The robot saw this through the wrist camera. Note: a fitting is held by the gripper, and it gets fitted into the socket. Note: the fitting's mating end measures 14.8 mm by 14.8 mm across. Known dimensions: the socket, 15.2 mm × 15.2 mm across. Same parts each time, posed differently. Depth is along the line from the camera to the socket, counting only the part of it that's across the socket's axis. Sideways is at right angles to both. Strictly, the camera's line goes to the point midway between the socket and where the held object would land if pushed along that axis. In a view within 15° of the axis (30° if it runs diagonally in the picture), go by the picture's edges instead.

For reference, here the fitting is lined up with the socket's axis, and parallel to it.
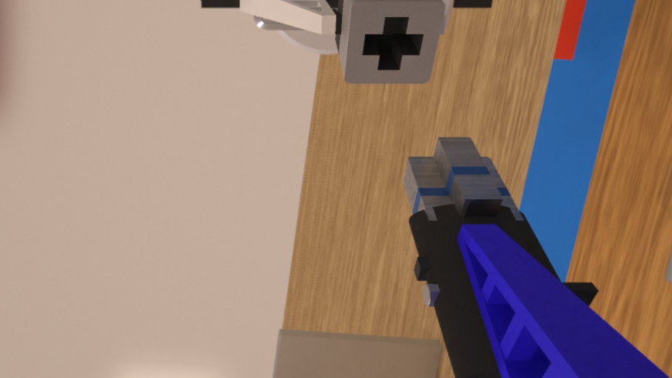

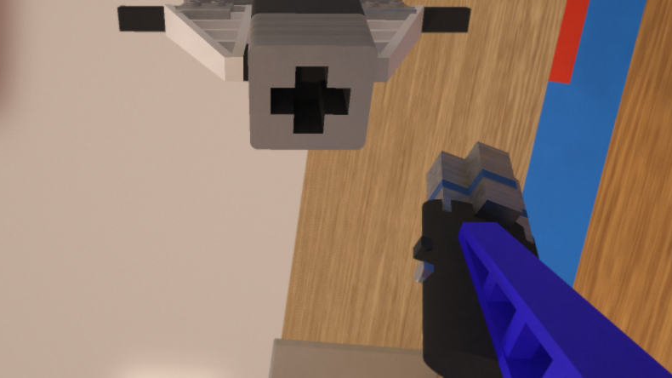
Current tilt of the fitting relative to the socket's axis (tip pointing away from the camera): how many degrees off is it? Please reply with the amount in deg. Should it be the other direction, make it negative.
6

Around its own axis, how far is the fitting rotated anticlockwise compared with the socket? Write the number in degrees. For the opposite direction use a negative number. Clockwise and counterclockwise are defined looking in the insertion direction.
-16
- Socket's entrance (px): [310, 101]
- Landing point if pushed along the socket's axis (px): [453, 137]

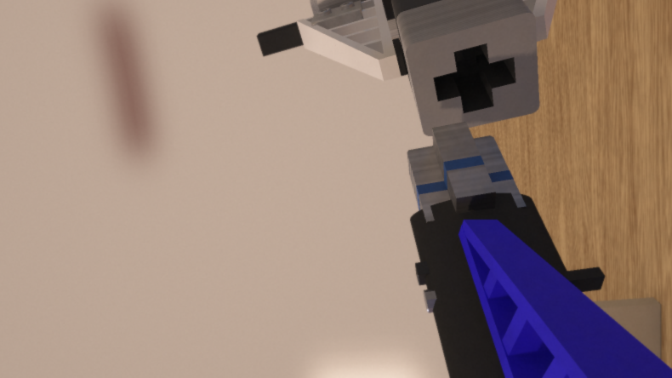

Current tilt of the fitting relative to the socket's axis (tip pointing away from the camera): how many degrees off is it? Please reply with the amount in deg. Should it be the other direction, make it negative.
-5

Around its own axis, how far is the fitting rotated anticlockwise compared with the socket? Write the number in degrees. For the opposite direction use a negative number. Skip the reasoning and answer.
-6
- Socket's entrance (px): [474, 80]
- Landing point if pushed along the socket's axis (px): [431, 99]

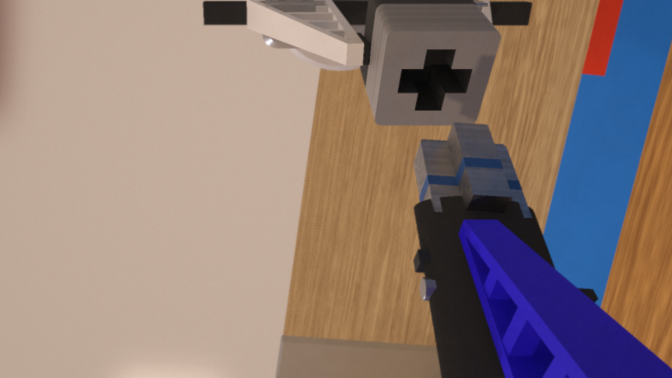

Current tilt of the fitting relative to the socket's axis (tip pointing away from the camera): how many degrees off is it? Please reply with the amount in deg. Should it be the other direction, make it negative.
-4

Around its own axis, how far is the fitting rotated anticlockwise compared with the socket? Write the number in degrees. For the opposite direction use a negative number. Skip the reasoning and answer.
-1
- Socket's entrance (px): [434, 81]
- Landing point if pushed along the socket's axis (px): [424, 81]

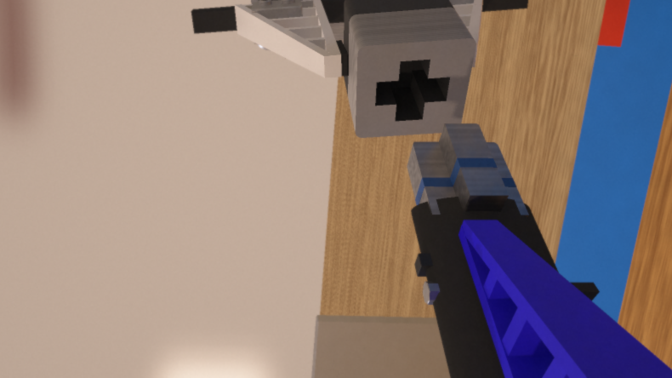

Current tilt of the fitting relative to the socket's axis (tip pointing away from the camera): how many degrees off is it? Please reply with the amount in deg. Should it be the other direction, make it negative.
-4

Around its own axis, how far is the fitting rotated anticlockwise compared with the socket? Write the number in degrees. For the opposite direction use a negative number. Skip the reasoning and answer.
-5
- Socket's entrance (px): [411, 91]
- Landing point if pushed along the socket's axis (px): [423, 88]

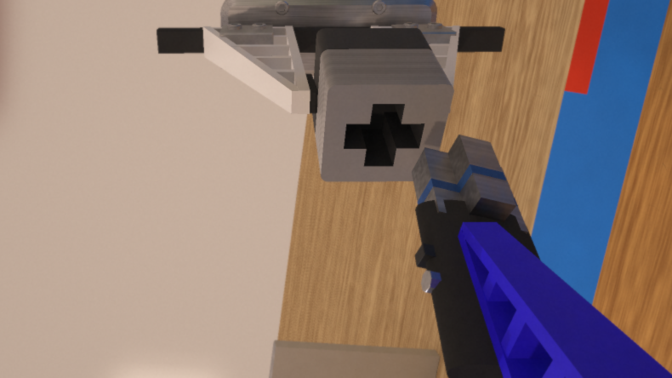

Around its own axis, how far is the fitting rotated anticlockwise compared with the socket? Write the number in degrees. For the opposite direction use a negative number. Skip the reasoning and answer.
-13
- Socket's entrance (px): [383, 136]
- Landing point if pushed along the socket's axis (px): [441, 138]

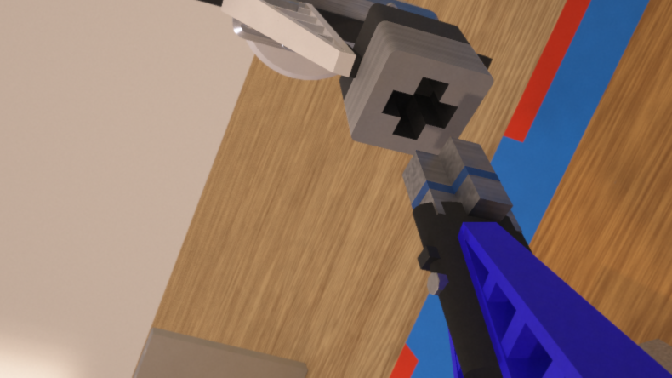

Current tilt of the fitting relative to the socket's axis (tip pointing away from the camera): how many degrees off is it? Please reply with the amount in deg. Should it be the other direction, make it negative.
0

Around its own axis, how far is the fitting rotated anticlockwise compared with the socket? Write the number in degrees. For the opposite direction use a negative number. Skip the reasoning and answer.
0
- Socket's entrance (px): [419, 109]
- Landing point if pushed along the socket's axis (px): [419, 109]

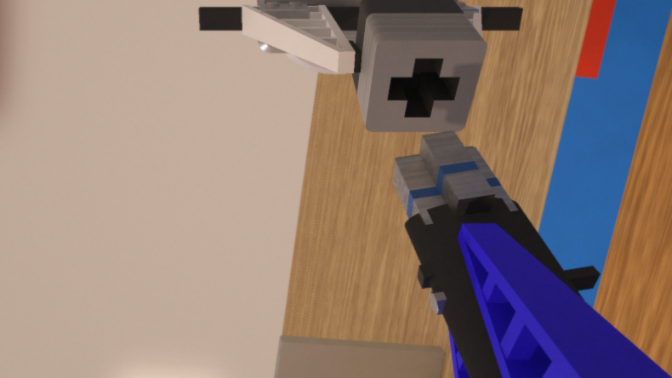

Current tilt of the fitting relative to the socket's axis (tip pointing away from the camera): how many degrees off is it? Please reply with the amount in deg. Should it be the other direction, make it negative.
-5

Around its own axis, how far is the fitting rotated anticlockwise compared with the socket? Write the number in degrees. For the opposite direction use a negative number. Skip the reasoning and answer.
6
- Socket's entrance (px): [423, 89]
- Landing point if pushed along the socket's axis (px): [403, 89]
